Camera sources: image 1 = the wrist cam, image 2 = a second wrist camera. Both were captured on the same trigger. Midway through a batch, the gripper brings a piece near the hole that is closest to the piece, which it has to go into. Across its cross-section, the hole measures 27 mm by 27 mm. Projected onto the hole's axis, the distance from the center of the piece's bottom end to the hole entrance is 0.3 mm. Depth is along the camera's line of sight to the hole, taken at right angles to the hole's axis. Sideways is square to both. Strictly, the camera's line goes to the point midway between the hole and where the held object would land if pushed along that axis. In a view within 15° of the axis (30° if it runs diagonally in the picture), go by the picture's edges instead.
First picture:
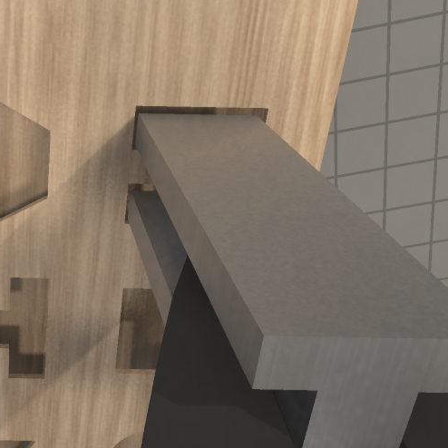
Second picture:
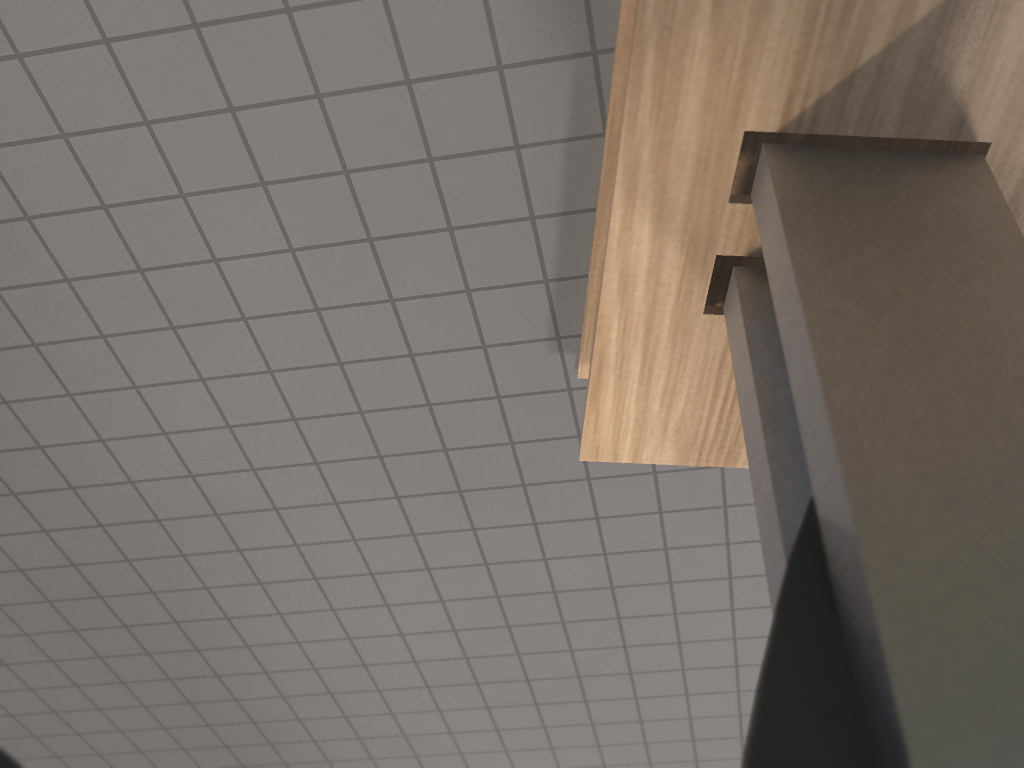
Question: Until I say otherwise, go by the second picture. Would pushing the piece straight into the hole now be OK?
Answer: Yes. It's lined up and straight, so push it straight in.
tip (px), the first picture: [189, 169]
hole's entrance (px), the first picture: [193, 168]
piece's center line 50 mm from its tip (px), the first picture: [277, 306]
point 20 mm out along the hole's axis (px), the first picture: [220, 209]
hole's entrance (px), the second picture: [836, 234]
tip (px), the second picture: [844, 236]
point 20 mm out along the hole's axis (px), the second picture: [871, 354]
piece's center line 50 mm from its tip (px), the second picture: [954, 602]
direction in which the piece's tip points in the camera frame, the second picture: [0.03, -0.72, 0.70]
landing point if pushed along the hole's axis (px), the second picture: [843, 234]
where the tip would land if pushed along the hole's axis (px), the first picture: [189, 168]

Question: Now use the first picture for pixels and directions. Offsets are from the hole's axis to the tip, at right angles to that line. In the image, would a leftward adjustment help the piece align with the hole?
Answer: No
